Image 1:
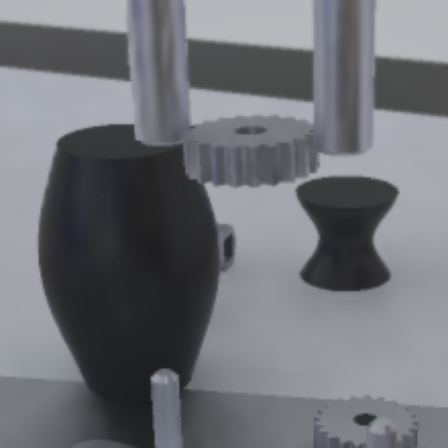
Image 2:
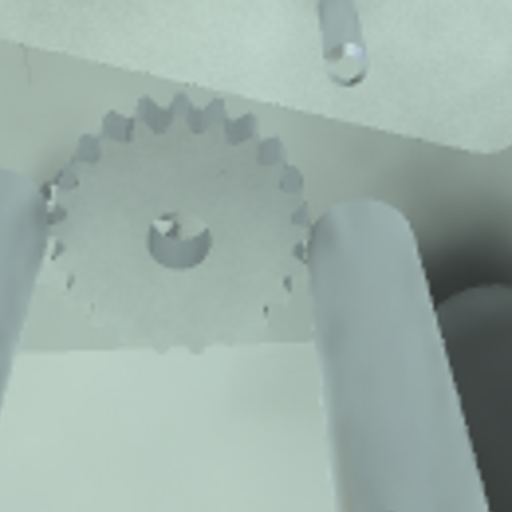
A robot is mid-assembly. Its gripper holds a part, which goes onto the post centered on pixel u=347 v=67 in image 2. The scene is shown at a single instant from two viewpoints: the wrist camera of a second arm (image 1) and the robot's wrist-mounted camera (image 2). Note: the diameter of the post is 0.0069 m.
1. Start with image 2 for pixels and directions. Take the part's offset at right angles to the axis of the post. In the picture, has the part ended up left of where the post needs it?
Yes

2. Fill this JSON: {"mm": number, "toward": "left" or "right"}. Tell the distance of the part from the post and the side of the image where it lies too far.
{"mm": 23.0, "toward": "left"}

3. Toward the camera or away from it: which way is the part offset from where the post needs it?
Away
